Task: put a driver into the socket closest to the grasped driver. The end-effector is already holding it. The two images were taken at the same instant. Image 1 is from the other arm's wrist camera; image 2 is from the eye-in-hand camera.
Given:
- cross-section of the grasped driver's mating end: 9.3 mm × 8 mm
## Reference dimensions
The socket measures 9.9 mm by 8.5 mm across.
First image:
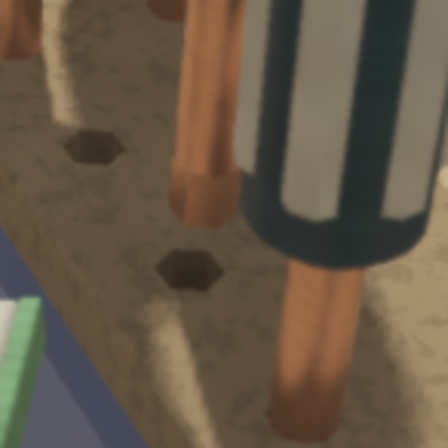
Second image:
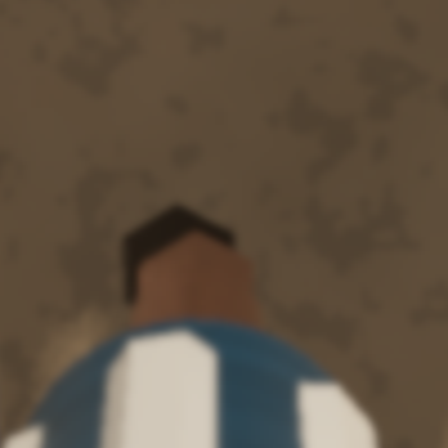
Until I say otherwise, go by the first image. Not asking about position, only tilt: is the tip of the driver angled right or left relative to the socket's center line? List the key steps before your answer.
Tip at [201, 210]
30 mm back along its center line: [222, 28]
If it were straight, that would be at [216, 22]
The difference has a component of 6.3 px right
At about 8.06 px/mm, that's 6.3 / 8.06 = 0.8 mm
Its back end leans asin(0.8 / 30) = 2° that way, so its tip points left
Answer: left
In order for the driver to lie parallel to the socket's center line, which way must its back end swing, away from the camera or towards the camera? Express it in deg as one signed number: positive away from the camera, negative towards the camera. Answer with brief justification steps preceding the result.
If it were straight, the driver would be seen about 51° from end-on
It's seen about 49° from end-on
Its back end leans 51 - 49 = 2° towards the camera, so its tip points away from the camera
Answer: +2
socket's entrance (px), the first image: [189, 269]
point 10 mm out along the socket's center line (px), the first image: [193, 213]
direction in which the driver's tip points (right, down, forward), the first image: [-0.07, 0.76, 0.65]
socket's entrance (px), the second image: [179, 267]
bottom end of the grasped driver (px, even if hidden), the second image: [197, 291]
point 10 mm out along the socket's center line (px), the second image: [177, 297]
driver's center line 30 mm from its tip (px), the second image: [195, 416]
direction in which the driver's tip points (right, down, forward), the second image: [0.08, -0.35, 0.93]
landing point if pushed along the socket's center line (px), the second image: [198, 262]
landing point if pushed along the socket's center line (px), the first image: [197, 265]
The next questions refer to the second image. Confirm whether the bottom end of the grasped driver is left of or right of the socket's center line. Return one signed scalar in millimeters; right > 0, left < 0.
+1.5
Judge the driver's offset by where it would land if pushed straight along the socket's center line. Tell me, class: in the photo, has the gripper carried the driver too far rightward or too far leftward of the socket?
It has carried it too far rightward.
